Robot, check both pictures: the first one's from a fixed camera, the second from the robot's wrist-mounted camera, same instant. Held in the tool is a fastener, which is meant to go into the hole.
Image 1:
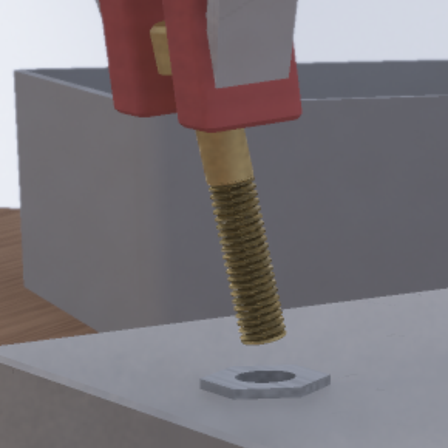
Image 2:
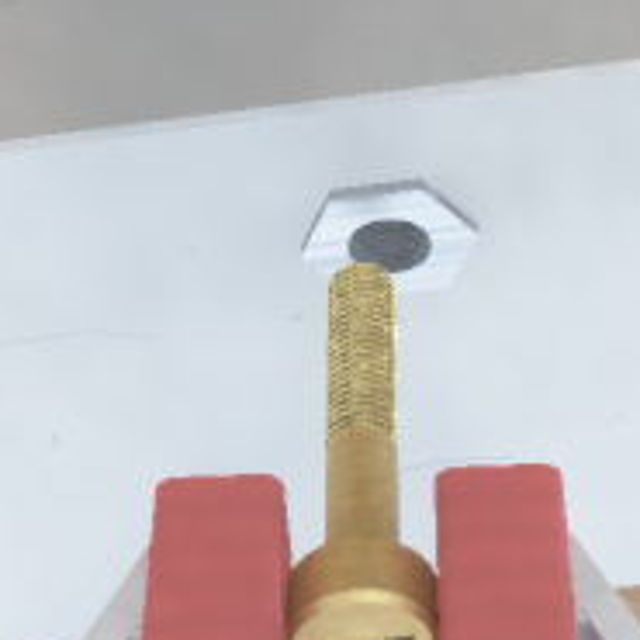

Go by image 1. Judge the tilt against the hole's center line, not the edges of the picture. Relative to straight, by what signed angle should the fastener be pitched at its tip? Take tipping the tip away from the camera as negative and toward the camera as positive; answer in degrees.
+4.1°
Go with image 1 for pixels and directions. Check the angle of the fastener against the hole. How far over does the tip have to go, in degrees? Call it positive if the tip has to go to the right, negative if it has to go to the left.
-9.9°
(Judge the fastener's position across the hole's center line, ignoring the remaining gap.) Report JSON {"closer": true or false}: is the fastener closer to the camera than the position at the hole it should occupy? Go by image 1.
{"closer": true}
